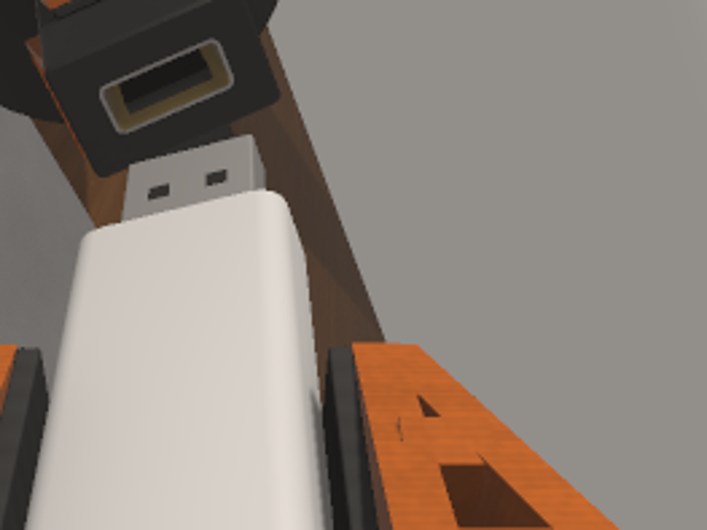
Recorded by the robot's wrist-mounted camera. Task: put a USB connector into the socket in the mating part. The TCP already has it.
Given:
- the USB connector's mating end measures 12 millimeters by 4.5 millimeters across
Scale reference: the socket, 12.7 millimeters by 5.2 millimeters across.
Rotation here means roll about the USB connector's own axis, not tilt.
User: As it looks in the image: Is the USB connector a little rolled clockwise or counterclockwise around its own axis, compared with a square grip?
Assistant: counterclockwise
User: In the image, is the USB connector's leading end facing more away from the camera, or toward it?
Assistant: away
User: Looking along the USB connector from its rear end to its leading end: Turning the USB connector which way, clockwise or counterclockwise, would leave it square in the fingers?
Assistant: clockwise
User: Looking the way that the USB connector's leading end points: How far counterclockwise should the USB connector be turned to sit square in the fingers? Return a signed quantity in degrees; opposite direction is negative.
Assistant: -17
